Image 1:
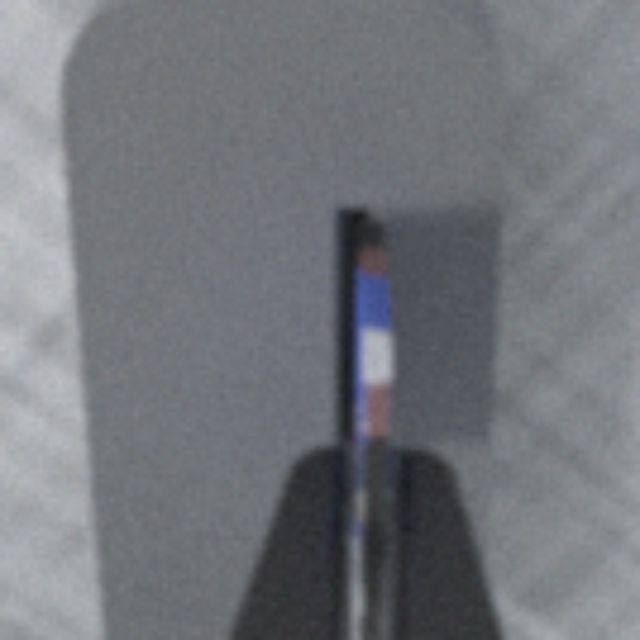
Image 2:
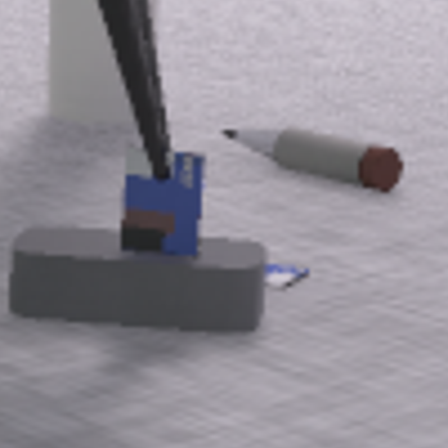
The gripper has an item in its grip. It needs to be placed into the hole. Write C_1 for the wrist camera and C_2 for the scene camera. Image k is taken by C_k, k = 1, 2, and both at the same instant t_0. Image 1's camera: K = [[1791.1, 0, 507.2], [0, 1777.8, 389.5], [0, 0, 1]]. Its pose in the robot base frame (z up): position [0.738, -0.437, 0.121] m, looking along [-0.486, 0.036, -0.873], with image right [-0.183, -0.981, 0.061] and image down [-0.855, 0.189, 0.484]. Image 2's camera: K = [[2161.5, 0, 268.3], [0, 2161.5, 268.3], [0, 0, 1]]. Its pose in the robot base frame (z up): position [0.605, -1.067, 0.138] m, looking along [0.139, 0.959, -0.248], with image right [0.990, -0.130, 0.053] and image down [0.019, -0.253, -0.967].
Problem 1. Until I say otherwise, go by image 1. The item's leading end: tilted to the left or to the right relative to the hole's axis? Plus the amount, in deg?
left, 1 degree
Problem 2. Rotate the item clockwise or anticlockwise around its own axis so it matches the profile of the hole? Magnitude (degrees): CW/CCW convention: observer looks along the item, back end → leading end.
anticlockwise, 1 degree
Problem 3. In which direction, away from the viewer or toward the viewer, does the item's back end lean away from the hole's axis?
toward
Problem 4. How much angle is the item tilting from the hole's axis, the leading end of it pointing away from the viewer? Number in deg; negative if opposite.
+2
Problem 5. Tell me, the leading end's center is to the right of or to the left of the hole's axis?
right
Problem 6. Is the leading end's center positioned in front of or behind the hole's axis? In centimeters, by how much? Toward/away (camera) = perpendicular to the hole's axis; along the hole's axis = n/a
0.0 cm
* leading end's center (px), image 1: (369, 340)
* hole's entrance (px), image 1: (354, 333)
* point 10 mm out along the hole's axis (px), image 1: (353, 385)
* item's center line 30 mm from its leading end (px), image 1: (373, 506)
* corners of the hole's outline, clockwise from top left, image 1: (340, 210), (369, 211), (367, 446), (341, 446)
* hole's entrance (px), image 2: (160, 252)
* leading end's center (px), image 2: (158, 251)
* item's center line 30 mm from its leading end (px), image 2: (165, 157)
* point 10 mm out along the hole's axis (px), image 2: (162, 221)
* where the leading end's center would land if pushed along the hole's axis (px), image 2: (158, 253)
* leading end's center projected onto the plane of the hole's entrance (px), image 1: (369, 337)
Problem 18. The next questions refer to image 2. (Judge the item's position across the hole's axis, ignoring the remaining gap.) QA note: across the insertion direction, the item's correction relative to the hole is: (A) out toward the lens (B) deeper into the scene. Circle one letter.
B
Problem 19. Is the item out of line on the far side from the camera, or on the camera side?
On the camera side, 1 mm.
